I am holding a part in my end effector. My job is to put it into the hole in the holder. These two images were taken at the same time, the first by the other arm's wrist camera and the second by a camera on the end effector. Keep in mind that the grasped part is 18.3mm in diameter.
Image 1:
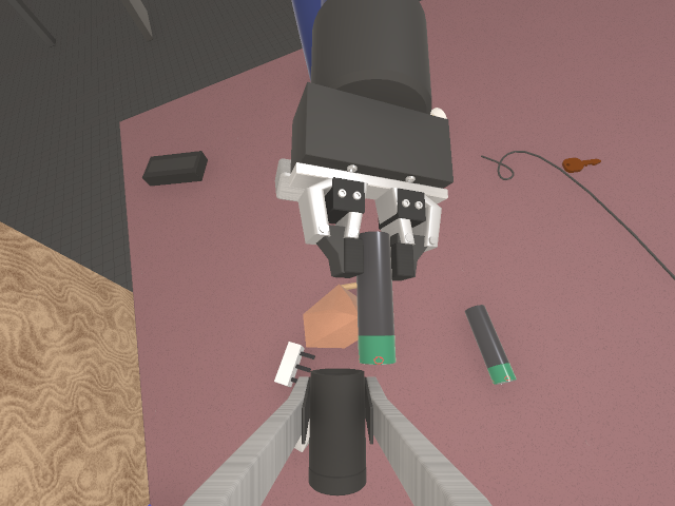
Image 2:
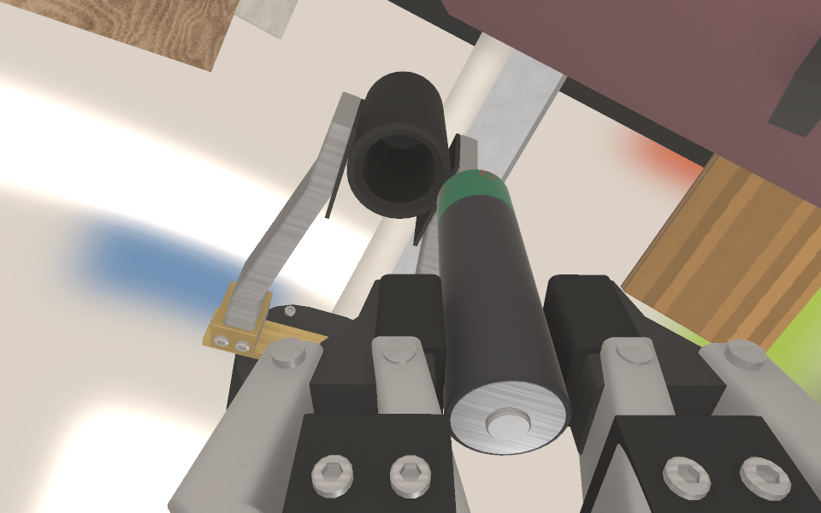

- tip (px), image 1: (377, 362)
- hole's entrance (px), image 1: (337, 371)
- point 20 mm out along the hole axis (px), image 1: (337, 329)
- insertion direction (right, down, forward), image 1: [0.00, 0.97, -0.22]
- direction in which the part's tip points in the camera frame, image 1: [0.01, 0.98, -0.21]
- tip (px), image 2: (473, 202)
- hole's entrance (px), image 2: (398, 173)
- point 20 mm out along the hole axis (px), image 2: (395, 213)
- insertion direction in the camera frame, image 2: [0.01, -0.57, 0.82]
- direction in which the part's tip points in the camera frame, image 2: [0.03, -0.57, 0.82]
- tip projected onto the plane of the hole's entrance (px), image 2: (471, 194)
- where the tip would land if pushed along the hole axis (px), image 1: (377, 371)

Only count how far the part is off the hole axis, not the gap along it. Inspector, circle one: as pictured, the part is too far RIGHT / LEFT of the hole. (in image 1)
Right

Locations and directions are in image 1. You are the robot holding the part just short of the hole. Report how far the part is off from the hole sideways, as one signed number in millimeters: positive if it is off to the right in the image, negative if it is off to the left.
+19.5 mm

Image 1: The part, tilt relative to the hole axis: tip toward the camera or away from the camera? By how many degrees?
away, 1°

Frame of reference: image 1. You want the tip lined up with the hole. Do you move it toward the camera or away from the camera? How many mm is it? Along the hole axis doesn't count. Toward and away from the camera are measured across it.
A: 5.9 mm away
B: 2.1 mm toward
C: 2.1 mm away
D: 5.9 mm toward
B

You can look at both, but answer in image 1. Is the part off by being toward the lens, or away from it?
Away from the lens, 2.1 mm.

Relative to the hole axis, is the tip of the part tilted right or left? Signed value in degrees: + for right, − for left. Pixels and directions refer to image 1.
1

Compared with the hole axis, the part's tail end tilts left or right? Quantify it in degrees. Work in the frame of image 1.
left, 1°
